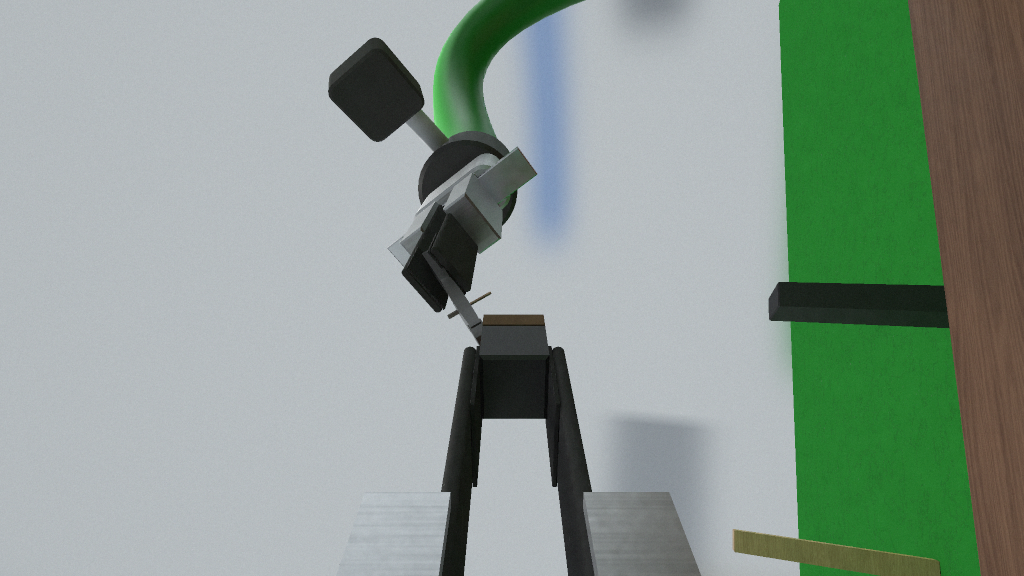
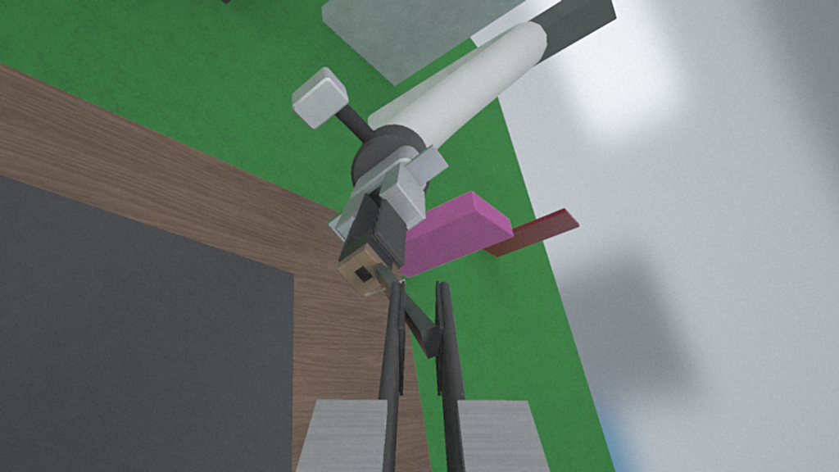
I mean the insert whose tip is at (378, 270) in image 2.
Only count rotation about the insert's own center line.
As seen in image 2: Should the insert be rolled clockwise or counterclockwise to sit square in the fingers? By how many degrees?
Clockwise, 15°
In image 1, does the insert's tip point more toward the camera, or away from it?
Toward
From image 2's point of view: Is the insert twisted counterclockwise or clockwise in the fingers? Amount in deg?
Counterclockwise, 15°
